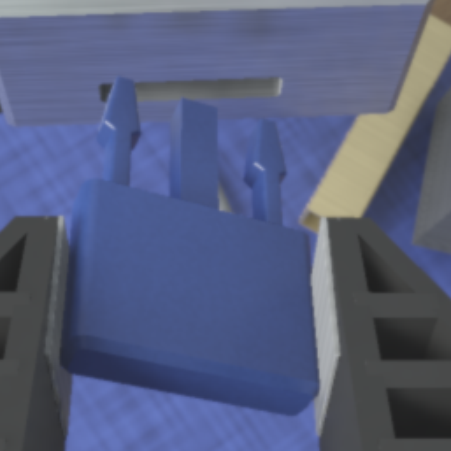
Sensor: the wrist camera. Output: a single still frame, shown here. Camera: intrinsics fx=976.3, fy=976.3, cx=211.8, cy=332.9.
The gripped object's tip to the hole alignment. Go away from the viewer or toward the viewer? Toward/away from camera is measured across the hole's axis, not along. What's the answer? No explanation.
away
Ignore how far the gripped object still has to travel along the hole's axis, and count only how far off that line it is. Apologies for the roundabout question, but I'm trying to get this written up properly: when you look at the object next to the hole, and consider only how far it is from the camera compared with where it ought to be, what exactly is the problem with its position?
It's too close to the camera
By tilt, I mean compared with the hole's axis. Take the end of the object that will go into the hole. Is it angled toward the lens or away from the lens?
Away from the lens
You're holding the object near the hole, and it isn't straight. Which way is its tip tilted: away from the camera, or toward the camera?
away
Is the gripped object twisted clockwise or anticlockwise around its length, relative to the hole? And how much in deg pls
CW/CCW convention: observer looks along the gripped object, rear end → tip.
20.6° clockwise
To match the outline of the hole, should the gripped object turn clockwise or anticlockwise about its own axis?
anticlockwise
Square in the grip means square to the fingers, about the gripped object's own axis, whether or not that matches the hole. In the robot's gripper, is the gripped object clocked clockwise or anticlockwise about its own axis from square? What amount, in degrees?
20.6° clockwise
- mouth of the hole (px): (190, 90)
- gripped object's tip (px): (193, 110)
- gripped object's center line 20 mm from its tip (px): (193, 229)
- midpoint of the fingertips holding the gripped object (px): (192, 264)
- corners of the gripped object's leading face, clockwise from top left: (117, 75), (277, 122), (264, 143), (107, 99)
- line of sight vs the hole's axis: 56.9°
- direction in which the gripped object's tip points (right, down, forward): [-0.01, -0.83, 0.56]
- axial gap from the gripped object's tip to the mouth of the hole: 6.8 mm
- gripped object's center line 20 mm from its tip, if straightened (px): (201, 252)
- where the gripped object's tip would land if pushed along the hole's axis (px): (191, 66)
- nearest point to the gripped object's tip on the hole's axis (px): (193, 133)
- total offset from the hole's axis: 5.6 mm
